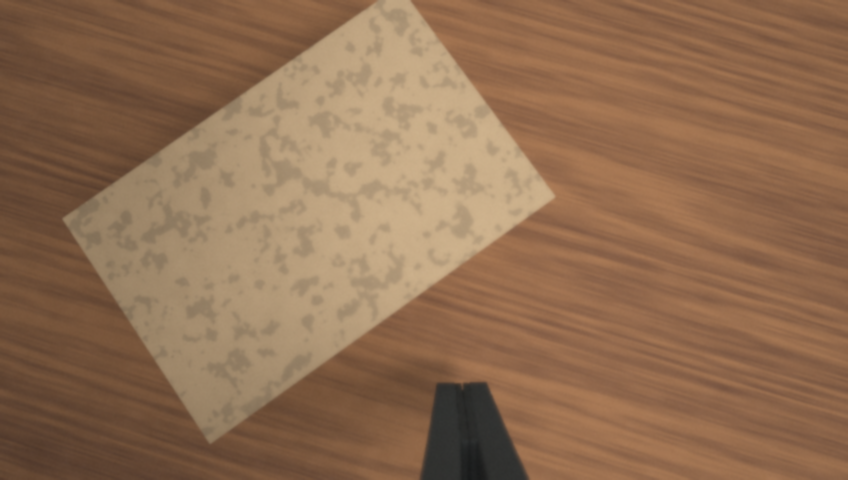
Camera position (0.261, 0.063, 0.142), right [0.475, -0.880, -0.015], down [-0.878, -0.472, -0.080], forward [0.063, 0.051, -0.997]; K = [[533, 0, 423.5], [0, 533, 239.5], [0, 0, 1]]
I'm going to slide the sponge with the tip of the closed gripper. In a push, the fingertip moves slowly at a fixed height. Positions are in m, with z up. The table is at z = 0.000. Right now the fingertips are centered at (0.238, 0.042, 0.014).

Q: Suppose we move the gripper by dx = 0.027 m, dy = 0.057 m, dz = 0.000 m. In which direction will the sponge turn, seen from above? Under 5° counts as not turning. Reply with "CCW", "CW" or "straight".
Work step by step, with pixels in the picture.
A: The push goes from (461, 412) to (306, 196).
In the picture, it goes mostly up.
The center of mass is at (319, 215).
The push's line passes through the center of mass.
Pushing up, through the center of mass, slides it with almost no turn.
Answer: straight
